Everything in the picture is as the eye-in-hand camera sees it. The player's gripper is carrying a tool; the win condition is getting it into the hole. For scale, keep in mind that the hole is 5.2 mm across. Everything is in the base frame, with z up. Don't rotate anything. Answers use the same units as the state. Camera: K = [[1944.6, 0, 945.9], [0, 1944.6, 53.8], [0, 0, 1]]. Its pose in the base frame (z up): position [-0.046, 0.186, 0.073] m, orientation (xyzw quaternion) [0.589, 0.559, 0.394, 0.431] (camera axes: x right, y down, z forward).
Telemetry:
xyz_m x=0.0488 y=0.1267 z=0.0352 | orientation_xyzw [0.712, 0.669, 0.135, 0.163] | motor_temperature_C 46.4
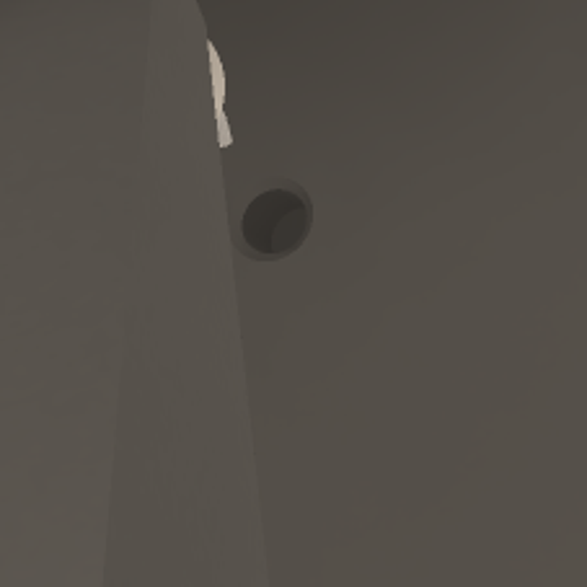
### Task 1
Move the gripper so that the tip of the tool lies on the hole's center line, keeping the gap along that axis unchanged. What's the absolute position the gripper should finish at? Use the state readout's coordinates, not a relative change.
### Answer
x=0.0488 y=0.1267 z=0.0389
